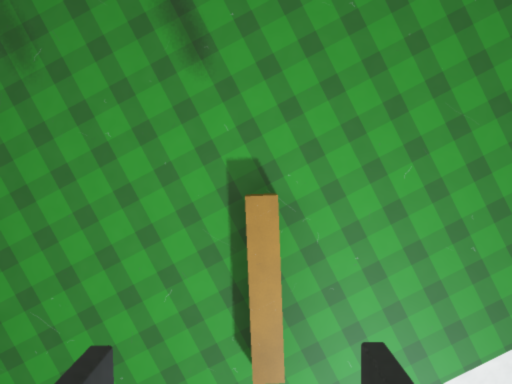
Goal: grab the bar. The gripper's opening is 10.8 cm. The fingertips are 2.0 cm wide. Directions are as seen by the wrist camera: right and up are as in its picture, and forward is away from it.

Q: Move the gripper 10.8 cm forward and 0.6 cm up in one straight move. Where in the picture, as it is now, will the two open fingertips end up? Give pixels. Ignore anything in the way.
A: (171, 290) and (318, 288)

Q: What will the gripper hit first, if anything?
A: Nothing

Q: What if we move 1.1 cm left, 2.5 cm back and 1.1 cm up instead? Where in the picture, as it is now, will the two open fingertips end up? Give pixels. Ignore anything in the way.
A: (56, 374) and (348, 370)

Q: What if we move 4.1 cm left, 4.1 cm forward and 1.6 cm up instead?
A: (69, 305) and (265, 303)

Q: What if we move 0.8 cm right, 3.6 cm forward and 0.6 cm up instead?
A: (154, 326) and (356, 323)

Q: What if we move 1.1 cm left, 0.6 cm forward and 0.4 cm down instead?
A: (94, 373) and (331, 370)

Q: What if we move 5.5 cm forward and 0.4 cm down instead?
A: (150, 331) and (333, 328)

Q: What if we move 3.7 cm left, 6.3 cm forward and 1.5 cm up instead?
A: (93, 295) and (270, 292)
